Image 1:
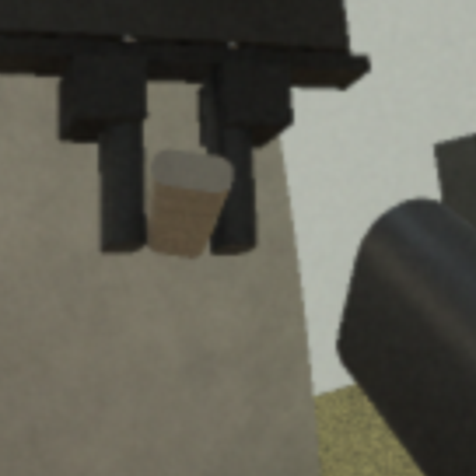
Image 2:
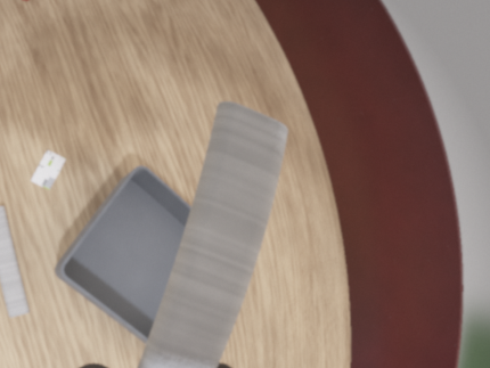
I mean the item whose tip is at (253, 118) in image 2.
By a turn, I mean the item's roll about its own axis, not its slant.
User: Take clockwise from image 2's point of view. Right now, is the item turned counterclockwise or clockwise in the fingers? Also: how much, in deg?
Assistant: Counterclockwise, 11°

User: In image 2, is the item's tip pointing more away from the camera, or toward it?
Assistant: Away

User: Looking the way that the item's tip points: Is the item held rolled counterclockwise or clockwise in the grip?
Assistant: Counterclockwise
